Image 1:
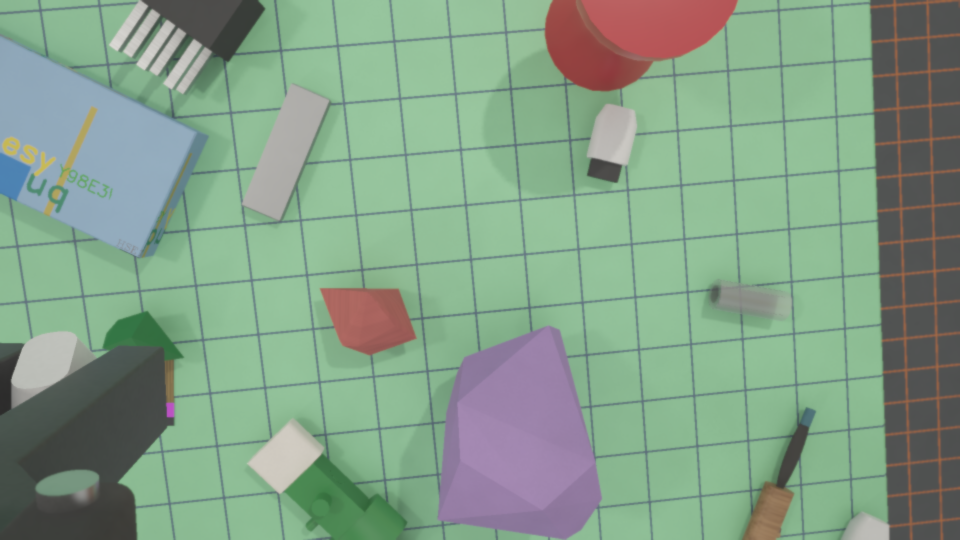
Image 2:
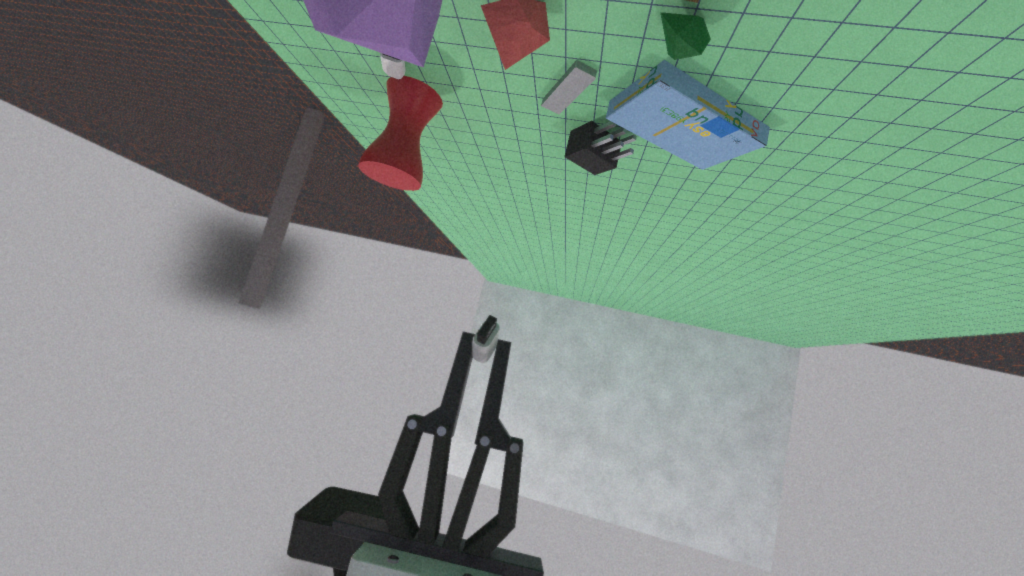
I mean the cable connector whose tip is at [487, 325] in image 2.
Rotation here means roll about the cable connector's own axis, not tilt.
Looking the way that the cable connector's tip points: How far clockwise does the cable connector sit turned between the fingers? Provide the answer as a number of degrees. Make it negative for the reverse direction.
-16
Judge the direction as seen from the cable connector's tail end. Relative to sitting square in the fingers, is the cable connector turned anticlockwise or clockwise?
anticlockwise
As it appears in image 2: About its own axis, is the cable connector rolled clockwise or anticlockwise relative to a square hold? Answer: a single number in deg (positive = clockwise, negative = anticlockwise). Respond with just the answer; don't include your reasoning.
+16
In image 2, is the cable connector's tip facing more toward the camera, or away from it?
toward
